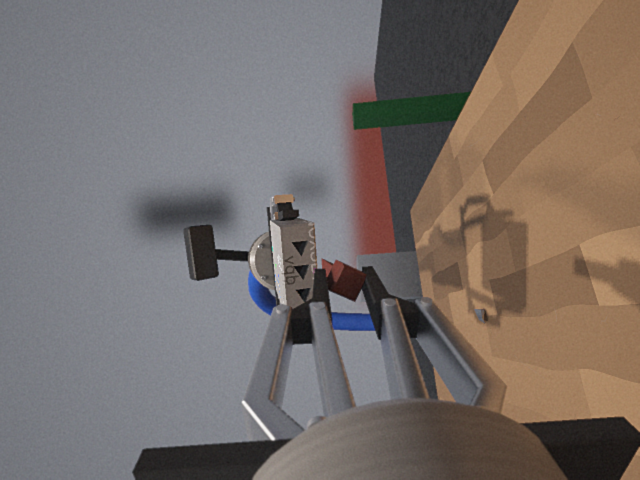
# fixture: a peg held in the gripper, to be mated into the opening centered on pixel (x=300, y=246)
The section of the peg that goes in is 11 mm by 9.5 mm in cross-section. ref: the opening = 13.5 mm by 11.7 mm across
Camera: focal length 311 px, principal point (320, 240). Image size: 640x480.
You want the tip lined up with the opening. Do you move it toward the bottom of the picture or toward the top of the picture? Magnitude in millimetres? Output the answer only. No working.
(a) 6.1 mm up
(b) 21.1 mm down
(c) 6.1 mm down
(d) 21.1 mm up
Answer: a

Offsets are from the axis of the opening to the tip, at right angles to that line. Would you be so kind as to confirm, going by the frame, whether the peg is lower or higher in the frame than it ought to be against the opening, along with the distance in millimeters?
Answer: Lower, 6.1 mm

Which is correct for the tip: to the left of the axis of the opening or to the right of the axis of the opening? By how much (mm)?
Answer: right, 8.0 mm

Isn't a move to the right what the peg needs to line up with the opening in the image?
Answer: No

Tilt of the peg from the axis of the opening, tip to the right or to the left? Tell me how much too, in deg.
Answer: 0°

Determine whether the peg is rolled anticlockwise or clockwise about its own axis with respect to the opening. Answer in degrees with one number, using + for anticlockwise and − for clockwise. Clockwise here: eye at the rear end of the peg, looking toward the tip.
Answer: -30

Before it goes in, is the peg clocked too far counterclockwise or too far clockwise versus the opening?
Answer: clockwise
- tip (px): (326, 266)
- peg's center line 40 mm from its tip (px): (348, 282)
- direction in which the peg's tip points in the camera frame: [-0.24, -0.12, 0.96]
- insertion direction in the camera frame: [-0.24, -0.12, 0.96]
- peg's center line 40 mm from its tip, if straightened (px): (348, 282)
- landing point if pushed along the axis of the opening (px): (311, 254)
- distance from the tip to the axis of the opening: 10.1 mm
